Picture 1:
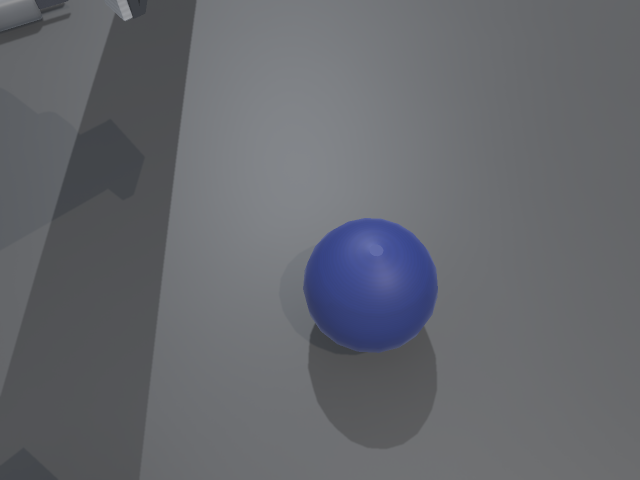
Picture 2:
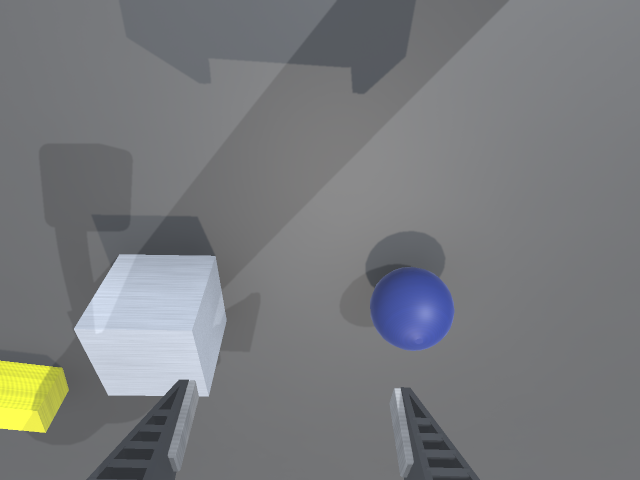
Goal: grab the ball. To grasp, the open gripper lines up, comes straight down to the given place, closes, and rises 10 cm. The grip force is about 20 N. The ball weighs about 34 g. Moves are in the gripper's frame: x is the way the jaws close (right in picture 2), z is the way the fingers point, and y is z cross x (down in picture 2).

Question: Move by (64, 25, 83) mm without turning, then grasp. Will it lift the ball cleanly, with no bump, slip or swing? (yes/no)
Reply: no
